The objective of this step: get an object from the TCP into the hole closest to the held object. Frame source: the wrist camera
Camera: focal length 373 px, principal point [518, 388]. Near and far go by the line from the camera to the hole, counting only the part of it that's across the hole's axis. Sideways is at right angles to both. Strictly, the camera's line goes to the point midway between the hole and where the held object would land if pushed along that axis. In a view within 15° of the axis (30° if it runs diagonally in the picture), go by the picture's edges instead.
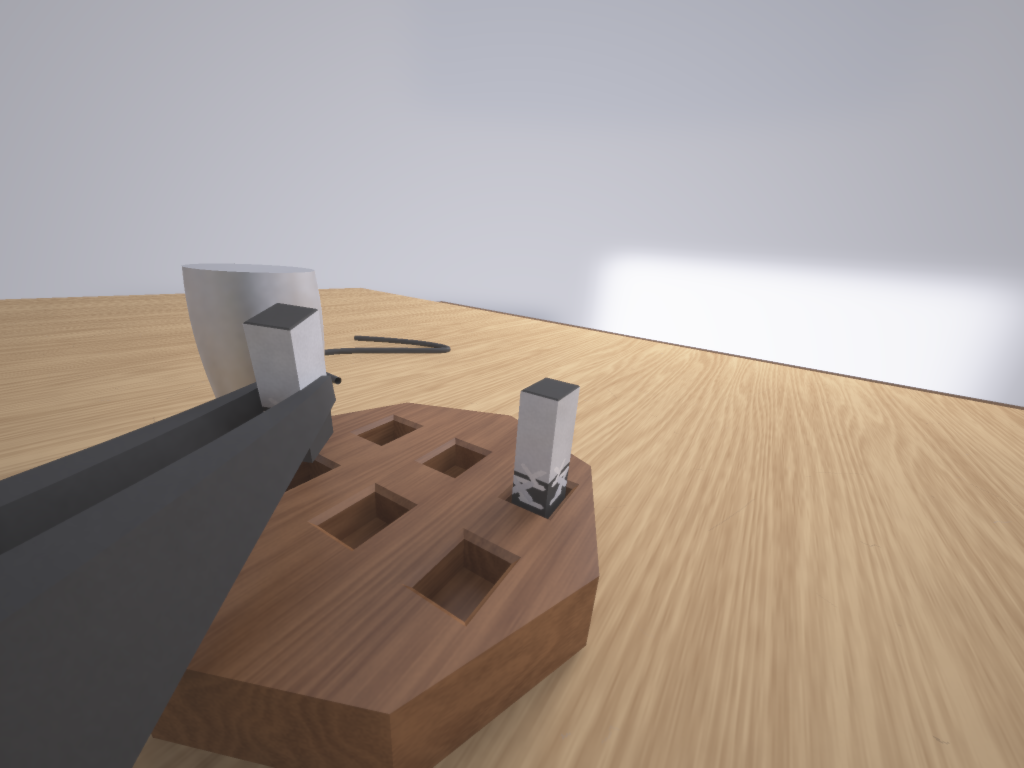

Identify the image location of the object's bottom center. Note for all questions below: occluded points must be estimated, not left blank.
[305, 445]

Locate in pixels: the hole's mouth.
[292, 470]

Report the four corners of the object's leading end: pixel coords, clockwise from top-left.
[300, 430], [331, 434], [311, 462], [276, 458]

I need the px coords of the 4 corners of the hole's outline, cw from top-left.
[247, 476], [306, 451], [333, 465], [274, 493]

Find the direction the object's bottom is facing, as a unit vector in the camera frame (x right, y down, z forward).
[-0.16, 0.84, 0.52]

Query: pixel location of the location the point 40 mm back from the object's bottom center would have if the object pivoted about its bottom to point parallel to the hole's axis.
[289, 327]

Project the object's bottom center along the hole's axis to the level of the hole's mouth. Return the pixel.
[307, 459]

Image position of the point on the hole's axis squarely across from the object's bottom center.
[289, 456]

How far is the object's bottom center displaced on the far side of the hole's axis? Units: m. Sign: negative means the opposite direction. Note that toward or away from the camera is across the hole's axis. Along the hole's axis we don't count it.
0.0056

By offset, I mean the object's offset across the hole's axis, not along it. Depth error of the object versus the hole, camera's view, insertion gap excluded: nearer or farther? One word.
farther

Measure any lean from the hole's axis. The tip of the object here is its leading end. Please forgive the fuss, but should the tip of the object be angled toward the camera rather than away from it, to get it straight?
Yes

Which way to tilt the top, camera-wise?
Away from the camera.

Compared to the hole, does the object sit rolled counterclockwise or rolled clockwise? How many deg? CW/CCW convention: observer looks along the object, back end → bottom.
counterclockwise, 31 degrees

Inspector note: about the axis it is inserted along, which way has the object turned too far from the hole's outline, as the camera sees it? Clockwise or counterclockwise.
counterclockwise

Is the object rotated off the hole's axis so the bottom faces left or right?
right

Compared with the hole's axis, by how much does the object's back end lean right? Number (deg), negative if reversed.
-2
